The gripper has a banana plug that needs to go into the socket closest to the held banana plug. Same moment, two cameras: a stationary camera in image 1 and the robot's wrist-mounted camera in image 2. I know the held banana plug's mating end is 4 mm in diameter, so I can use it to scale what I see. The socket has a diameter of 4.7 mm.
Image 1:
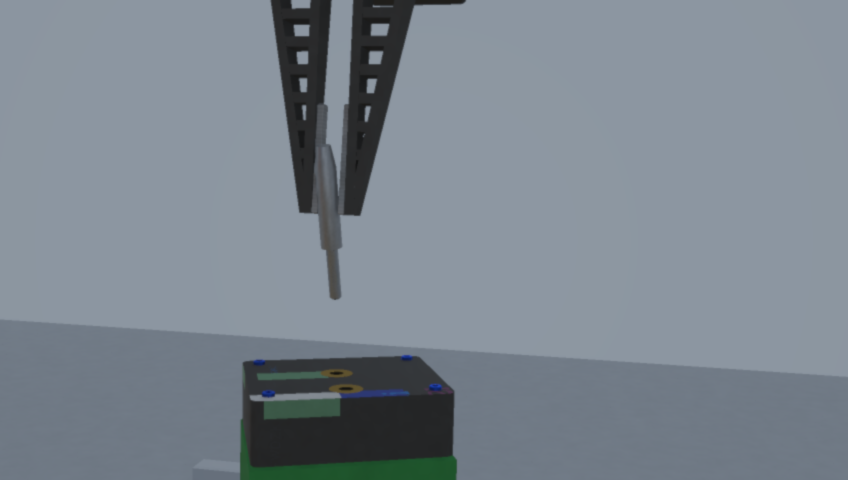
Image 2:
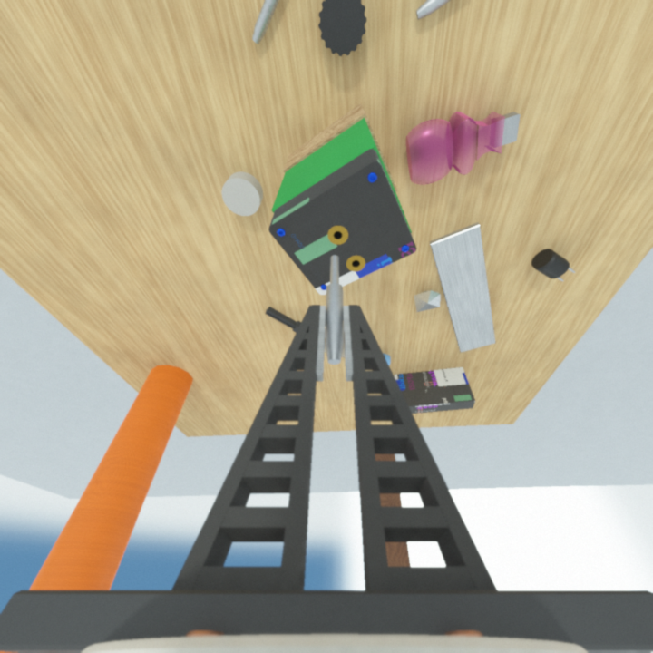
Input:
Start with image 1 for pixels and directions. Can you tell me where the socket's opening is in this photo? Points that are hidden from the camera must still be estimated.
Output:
(336, 373)

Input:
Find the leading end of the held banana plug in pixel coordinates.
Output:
(335, 298)

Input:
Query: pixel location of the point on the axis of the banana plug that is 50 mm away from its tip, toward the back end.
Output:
(324, 151)

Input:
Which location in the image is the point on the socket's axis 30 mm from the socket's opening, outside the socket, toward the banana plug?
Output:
(337, 284)

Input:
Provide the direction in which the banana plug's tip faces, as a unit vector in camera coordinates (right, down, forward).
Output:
[0.05, 0.95, 0.31]

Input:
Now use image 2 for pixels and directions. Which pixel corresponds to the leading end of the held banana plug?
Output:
(334, 257)

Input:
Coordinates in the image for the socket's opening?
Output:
(337, 235)

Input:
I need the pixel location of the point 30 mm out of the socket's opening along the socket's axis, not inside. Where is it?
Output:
(338, 268)

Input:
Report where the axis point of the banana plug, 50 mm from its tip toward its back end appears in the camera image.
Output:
(334, 357)

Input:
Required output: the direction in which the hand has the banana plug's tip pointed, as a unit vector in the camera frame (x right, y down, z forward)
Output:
[0.00, -0.85, 0.53]

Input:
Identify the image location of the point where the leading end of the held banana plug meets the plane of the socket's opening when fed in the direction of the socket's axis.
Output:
(334, 231)

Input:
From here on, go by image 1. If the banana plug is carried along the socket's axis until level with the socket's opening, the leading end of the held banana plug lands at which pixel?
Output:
(334, 371)

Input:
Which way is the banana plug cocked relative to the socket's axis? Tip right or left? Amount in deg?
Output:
right, 5°

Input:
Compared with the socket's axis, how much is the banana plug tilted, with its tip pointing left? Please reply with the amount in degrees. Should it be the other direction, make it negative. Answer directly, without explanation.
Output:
-5

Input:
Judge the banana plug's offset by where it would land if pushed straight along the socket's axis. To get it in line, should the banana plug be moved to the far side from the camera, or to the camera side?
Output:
To the camera side, 2.7 mm.

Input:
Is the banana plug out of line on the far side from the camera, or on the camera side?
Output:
On the far side from the camera, 2.7 mm.

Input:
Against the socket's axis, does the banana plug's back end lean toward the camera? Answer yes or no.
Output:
yes

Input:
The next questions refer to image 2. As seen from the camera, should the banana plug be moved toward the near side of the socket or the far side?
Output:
far

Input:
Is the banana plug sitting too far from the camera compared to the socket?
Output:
No
